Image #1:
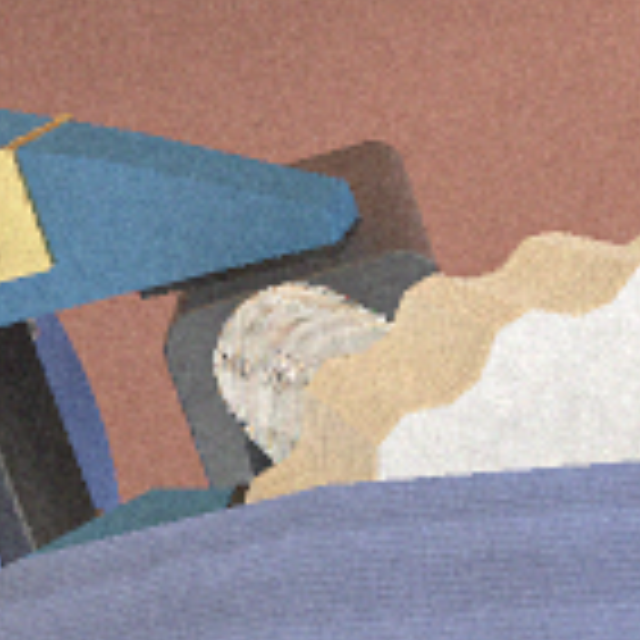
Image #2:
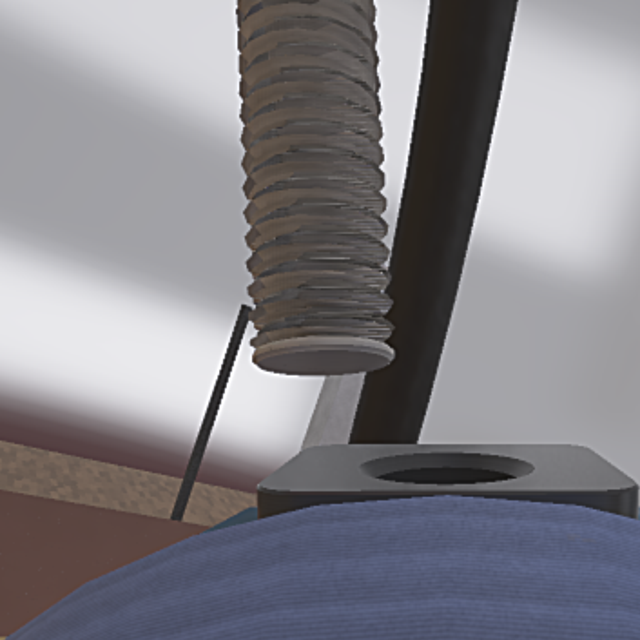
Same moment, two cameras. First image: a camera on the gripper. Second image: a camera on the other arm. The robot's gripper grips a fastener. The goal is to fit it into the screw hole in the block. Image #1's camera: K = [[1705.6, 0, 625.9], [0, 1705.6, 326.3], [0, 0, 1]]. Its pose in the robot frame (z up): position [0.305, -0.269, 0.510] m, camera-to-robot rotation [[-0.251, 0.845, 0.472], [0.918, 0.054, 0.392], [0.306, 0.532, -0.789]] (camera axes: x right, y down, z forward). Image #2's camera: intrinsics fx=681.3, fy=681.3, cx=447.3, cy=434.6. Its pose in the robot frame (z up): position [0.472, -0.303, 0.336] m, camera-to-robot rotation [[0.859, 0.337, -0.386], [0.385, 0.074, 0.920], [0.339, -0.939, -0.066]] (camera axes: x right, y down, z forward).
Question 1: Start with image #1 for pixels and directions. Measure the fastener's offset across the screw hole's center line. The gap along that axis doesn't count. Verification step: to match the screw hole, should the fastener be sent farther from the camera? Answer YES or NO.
YES
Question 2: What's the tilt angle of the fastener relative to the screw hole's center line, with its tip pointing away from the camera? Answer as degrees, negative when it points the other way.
+7
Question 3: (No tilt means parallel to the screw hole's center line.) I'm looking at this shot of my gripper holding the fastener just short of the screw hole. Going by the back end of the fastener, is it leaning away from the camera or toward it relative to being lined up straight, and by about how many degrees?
Toward the camera, 7°
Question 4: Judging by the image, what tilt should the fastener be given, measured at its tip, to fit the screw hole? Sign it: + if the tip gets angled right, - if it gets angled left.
11°
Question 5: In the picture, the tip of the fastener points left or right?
left
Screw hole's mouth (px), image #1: (324, 448)
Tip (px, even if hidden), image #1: (293, 360)
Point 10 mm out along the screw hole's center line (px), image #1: (325, 473)
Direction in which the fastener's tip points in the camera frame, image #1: [-0.36, -0.12, 0.92]
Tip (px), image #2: (324, 364)
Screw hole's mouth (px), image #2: (446, 466)
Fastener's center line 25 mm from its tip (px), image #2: (315, 189)
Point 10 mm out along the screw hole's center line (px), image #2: (446, 394)
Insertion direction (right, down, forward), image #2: [0.00, 0.99, 0.13]
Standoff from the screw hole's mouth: 14.1 mm
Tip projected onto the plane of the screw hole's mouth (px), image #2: (327, 465)
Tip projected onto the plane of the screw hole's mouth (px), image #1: (294, 331)
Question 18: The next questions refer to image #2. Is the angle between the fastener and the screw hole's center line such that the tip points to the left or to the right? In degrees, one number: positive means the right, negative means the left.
+2
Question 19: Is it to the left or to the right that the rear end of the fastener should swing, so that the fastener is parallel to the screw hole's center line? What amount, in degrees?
2° right
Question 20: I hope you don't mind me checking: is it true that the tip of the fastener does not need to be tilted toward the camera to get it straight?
Yes
